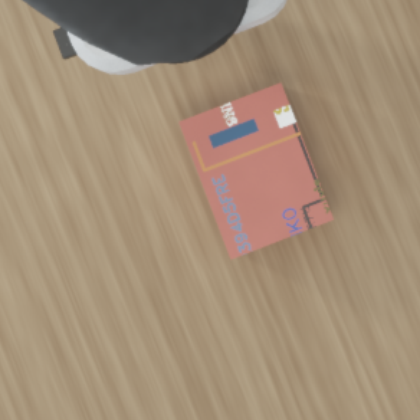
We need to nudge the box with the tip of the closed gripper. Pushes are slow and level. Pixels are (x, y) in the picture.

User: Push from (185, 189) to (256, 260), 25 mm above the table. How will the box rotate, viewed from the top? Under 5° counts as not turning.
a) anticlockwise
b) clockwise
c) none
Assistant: a
